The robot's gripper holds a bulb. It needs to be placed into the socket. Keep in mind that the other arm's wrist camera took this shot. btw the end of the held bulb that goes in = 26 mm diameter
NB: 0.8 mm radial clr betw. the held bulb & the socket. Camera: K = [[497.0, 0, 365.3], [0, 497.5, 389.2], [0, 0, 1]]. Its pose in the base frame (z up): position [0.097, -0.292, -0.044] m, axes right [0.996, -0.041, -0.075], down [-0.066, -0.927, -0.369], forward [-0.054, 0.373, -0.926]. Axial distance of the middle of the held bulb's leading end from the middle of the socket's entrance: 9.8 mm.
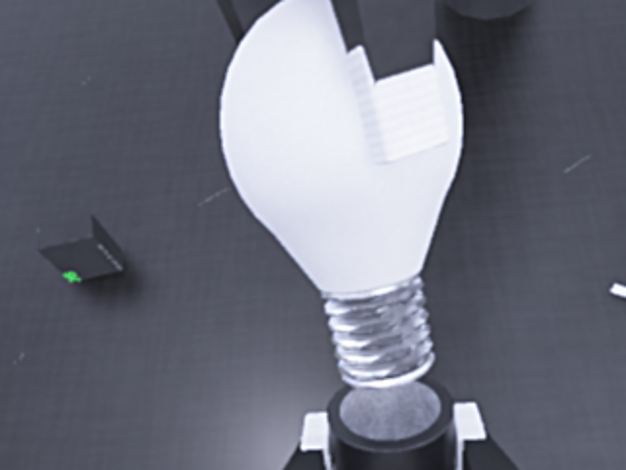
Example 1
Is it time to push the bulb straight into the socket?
No. Swing the bulb's tail end 6 degrees to the right and 9 degrees toward the viewer, pivoting on its leading end. Shift the bulb 4 mm toward the viewer. Then guide it straight in.
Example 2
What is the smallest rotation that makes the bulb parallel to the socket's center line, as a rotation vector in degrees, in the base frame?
[8, 5, -3]
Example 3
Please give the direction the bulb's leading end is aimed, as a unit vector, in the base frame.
[0.11, -0.65, -0.75]
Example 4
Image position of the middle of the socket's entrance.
(389, 406)
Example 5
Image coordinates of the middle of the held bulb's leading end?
(387, 368)
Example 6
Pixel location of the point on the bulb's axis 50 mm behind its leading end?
(349, 171)
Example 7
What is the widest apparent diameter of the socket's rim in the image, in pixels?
100 px
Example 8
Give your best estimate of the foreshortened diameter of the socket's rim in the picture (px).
61 px
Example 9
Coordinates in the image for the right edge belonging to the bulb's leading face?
(430, 361)
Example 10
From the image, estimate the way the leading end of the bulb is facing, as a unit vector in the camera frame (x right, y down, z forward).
[0.19, 0.87, 0.45]
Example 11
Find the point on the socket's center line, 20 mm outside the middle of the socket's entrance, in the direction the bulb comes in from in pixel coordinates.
(385, 344)
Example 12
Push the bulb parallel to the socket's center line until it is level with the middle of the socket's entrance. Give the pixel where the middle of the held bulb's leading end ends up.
(389, 397)
